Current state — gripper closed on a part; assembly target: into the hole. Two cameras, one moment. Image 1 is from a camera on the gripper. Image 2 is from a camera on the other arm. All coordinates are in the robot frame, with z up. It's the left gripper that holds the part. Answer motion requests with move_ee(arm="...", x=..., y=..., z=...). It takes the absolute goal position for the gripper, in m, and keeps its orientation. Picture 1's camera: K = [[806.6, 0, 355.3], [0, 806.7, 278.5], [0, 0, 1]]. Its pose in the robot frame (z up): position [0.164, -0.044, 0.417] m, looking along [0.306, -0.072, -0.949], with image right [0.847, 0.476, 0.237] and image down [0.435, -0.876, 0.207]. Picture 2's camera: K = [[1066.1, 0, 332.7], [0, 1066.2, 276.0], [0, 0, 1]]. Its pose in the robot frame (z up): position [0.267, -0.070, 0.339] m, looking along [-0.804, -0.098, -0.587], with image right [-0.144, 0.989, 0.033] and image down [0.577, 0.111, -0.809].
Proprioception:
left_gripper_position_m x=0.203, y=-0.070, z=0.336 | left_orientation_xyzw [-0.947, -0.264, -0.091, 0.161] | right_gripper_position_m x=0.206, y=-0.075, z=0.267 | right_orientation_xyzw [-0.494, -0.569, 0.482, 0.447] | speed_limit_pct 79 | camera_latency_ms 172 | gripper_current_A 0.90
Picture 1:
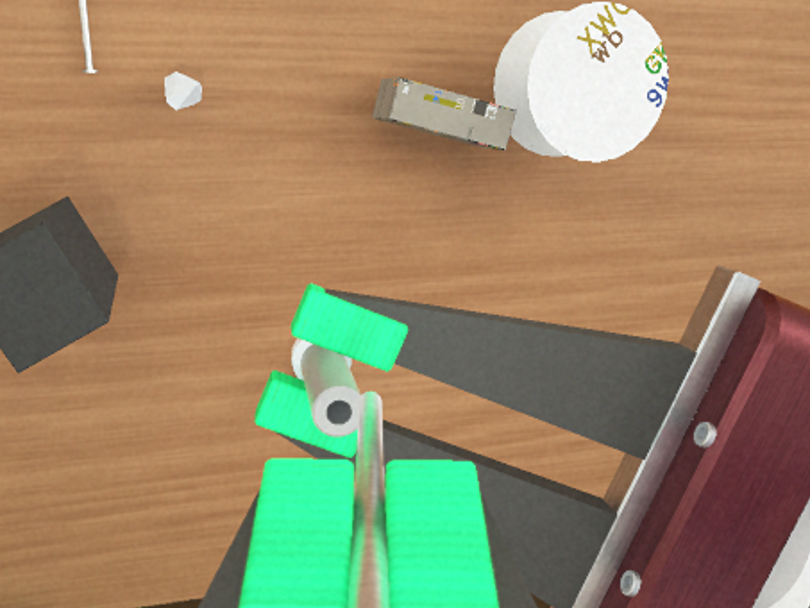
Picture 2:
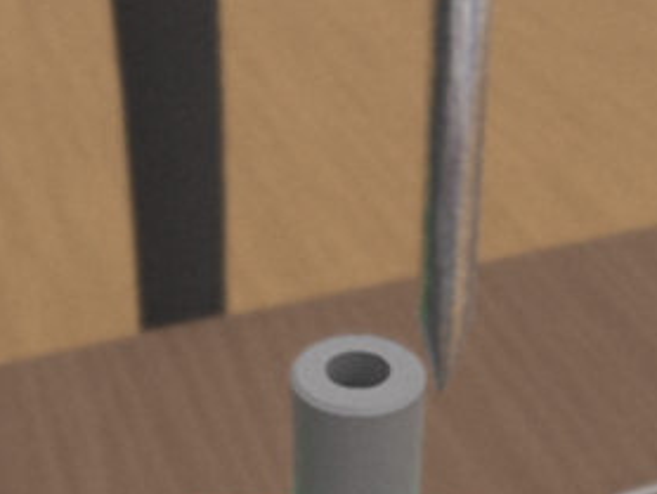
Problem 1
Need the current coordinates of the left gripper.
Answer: x=0.203, y=-0.070, z=0.336
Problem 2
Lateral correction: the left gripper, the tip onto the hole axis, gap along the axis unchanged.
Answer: move_ee(arm="left", x=0.200, y=-0.076, z=0.336)
